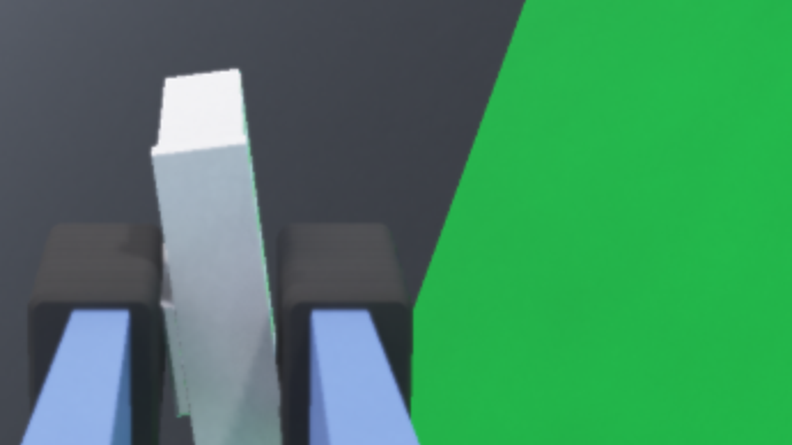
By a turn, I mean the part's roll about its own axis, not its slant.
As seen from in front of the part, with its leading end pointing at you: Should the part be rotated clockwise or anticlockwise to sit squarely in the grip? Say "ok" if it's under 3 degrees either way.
anticlockwise

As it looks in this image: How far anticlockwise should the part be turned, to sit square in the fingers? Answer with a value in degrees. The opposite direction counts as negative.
-8
